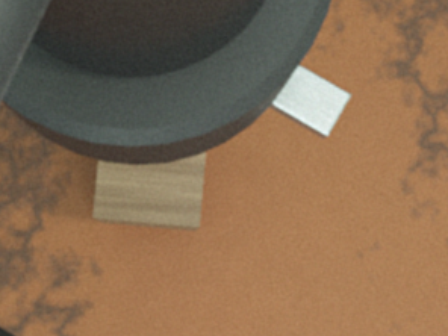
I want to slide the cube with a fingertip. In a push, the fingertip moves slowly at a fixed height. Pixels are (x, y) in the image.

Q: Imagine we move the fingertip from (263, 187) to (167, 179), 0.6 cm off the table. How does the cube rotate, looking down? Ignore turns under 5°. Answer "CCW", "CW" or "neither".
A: neither
